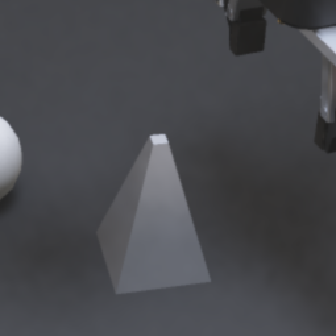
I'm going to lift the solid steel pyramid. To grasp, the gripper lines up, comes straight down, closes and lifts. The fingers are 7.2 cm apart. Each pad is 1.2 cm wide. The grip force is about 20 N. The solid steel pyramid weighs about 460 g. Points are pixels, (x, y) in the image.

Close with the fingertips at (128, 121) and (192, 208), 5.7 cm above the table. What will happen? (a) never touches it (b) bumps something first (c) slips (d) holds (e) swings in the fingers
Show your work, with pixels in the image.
Way in: clear.
The fingers overlap it by 1.3 cm from their tips.
Width at the pads: 1.5 cm
Once gripped, the pads press on it about 20° from head-on.
Weight: about 460 g
Center of mass: (154, 224), 0.0 cm horizontally from the middle of where it's gripped
The pads can hold that.
Answer: d
